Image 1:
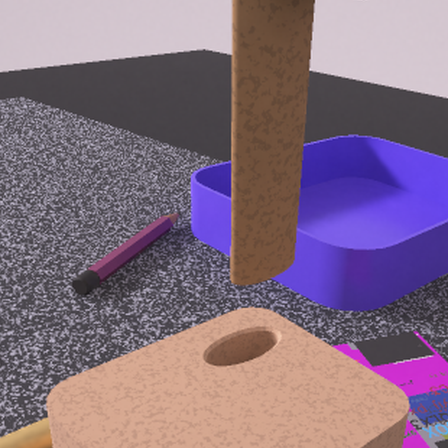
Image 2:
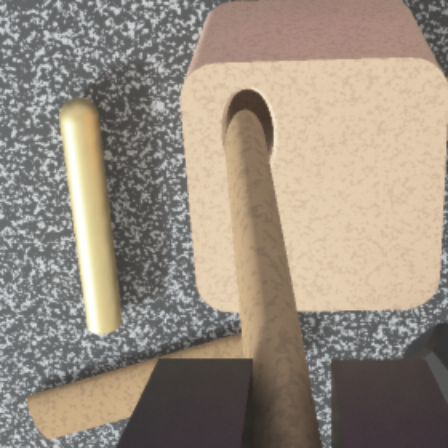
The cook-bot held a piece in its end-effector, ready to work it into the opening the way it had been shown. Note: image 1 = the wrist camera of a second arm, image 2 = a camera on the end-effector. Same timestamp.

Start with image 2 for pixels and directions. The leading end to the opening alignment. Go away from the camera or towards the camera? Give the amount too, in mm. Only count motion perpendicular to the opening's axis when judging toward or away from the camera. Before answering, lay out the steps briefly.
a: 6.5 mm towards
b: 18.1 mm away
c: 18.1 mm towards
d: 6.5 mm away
Image 2: leading end at (245, 152), opening at (249, 135)
Image 1: leading end at (263, 268), opening at (243, 345)
Let g be the gap along the axis, d the offset away from image 2's camera, and s the offset to the right in image 2
s ≈ -0.5 mm
In image 2 it looks 4.0 mm out along the axis: 0.41 g + 0.91 d = 4.0
In image 1 it looks 22.2 mm out along the axis: 0.83 g - 0.29 d - 0.48 s = 22.2
Solving: g = 24.2 mm, d = -6.5 mm
Answer: d
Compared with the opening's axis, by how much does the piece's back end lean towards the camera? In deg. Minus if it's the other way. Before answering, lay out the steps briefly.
Leading end at (245, 152)
50 mm back along its center line: (265, 292)
If it were straight, that would be at (231, 271)
The difference has a component of 19.3 px away from the camera
At about 4.68 px/mm, that's 19.3 / 4.68 = 4.1 mm
Its back end leans asin(4.1 / 50) = 5° that way, so its leading end points towards the camera
Answer: -5
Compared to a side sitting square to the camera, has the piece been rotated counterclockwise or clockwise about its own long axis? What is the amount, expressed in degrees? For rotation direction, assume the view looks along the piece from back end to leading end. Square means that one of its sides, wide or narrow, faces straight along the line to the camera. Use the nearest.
clockwise, 5°
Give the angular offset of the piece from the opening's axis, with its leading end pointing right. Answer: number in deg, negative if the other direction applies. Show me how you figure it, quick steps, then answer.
Leading end at (245, 152)
50 mm back along its center line: (265, 292)
If it were straight, that would be at (231, 271)
The difference has a component of 36.2 px right
At about 5.55 px/mm, that's 36.2 / 5.55 = 6.5 mm
Its back end leans asin(6.5 / 50) = 7° that way, so its leading end points left
Answer: -7
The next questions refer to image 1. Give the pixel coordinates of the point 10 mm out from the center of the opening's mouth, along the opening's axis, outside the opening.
(244, 317)
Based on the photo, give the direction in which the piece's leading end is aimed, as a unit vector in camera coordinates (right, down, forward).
[-0.07, 0.80, 0.59]
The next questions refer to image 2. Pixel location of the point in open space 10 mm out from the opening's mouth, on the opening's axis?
(247, 151)
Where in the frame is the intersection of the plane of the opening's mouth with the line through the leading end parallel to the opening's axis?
(250, 112)
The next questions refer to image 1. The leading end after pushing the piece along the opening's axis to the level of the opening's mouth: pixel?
(260, 338)
